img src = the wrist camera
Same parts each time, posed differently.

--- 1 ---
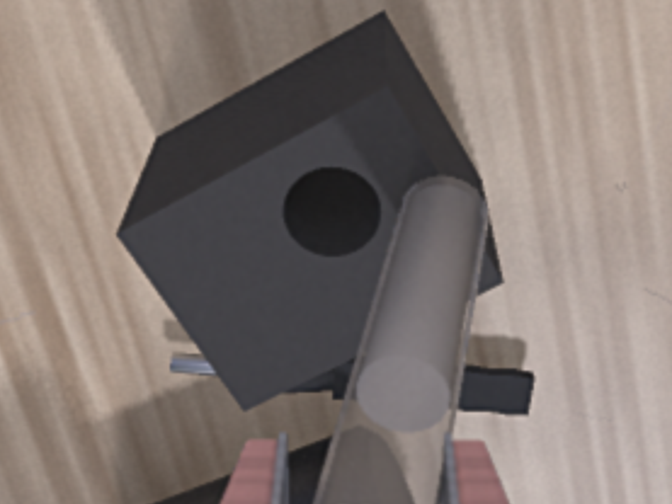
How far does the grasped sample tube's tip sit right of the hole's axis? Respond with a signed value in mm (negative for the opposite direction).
+15.1
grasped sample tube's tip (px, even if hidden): (445, 212)

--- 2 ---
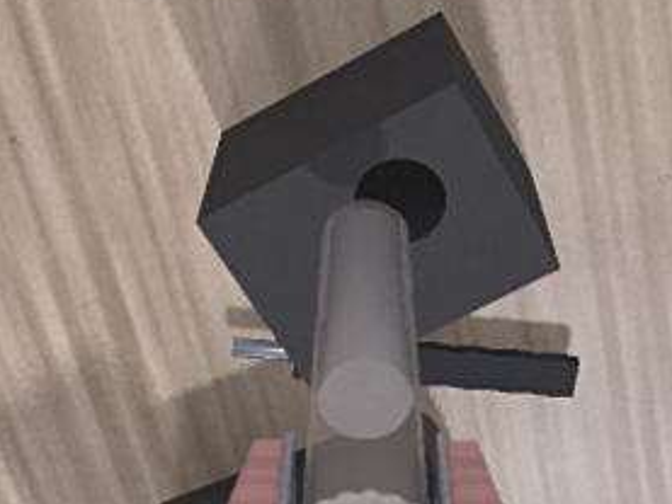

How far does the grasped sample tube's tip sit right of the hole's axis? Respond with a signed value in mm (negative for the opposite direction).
-5.0
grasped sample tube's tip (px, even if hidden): (365, 237)

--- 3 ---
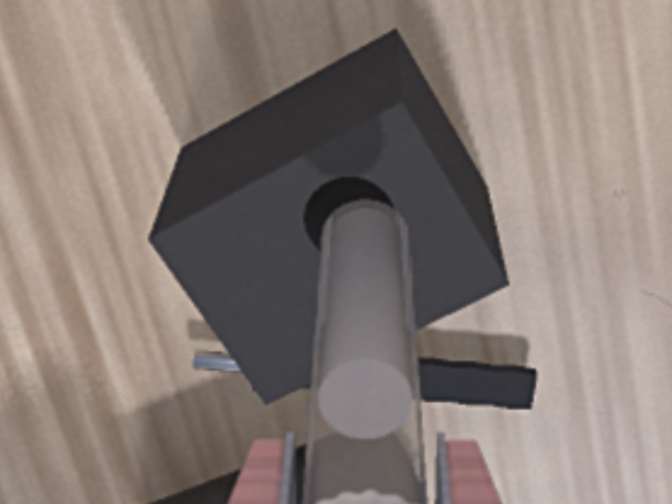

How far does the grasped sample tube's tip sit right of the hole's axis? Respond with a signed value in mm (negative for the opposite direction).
+2.3
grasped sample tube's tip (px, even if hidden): (365, 237)

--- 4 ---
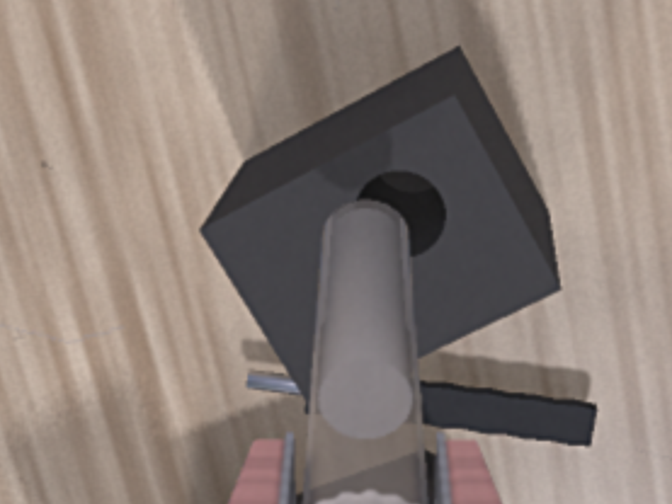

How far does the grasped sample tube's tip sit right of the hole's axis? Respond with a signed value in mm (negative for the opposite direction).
-3.9
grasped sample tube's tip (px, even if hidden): (365, 237)

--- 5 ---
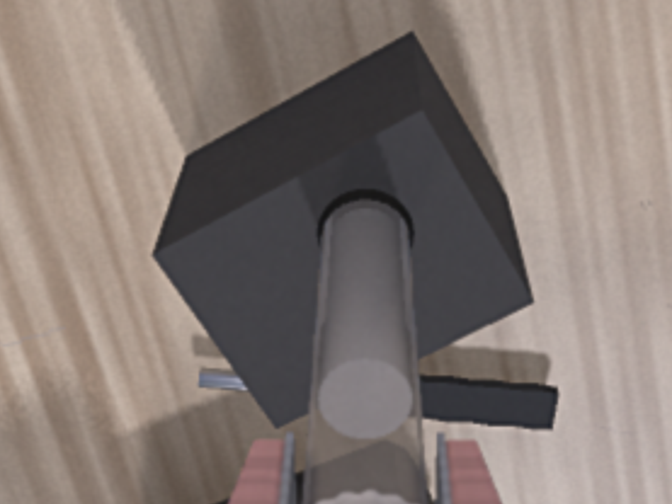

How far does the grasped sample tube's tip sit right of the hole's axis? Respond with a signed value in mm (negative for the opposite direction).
0.0
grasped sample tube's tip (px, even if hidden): (365, 237)

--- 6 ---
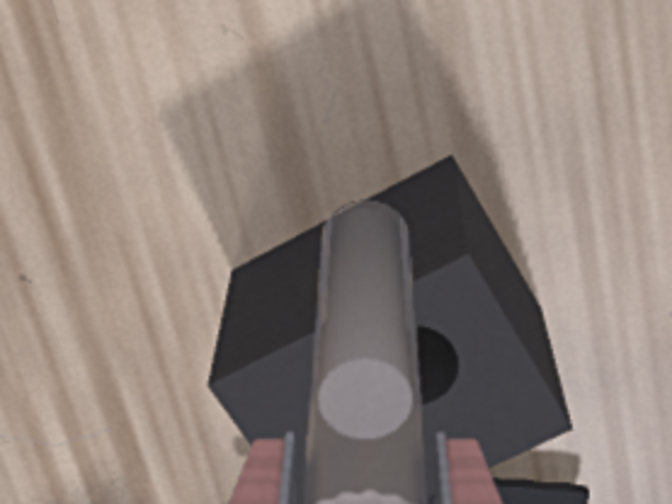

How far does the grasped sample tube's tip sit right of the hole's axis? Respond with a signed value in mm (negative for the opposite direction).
-5.9
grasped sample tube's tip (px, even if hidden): (365, 237)

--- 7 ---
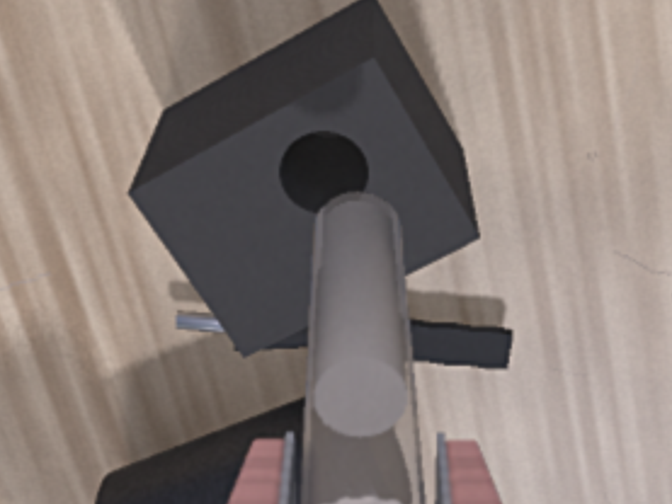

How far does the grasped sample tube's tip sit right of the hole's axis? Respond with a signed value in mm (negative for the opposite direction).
+5.1
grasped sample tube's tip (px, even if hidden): (357, 228)

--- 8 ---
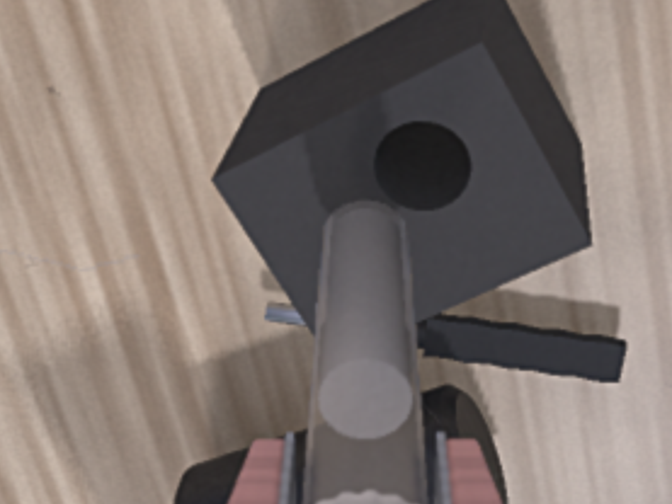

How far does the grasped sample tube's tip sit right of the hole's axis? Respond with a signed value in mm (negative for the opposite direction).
-5.5
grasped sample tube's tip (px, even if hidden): (365, 237)
